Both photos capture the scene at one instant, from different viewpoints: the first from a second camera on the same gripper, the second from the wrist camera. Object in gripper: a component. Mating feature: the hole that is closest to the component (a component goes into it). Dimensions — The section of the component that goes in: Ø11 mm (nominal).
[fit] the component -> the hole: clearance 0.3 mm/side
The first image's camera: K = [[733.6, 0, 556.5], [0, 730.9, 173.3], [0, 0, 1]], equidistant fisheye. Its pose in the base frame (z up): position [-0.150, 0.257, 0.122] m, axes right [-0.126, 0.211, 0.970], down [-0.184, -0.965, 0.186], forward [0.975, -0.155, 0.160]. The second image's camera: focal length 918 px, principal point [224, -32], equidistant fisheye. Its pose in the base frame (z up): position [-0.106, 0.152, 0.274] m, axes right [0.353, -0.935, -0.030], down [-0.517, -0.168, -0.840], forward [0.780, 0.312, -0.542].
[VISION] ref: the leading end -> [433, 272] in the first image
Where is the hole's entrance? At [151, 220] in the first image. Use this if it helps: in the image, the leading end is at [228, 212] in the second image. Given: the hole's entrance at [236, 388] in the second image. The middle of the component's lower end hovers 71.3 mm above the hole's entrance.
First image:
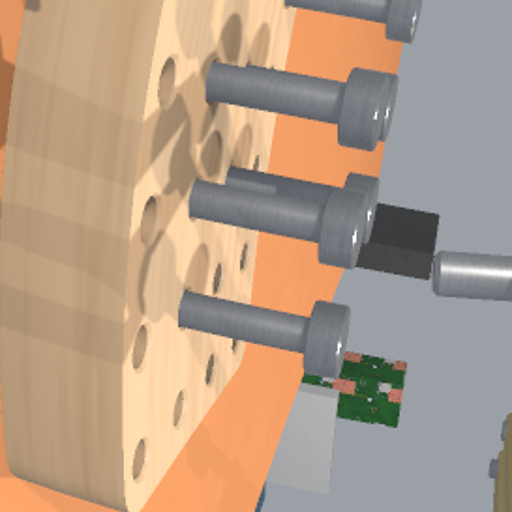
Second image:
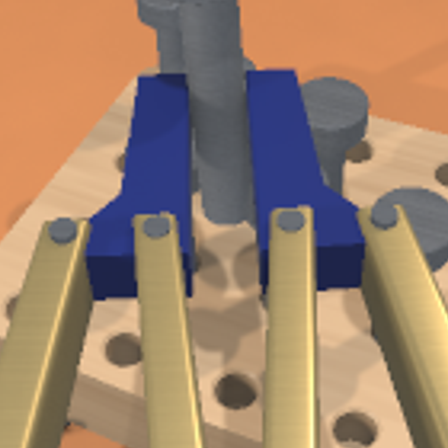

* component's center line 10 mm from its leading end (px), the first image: [475, 276]
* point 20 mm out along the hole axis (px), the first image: [225, 236]
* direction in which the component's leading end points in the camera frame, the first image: [-0.97, -0.10, -0.22]
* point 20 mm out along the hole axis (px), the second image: [234, 349]
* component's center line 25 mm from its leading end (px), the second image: [219, 120]
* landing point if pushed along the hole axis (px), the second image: [235, 384]
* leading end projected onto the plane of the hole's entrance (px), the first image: [153, 216]
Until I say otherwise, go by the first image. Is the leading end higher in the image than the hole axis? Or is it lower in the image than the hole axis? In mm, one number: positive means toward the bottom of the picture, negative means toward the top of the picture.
-1.1
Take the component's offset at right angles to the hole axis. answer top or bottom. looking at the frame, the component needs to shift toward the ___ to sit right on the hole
bottom
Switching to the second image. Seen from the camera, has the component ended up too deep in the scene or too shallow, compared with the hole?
Too deep
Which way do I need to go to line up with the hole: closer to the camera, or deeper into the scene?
Closer to the camera.
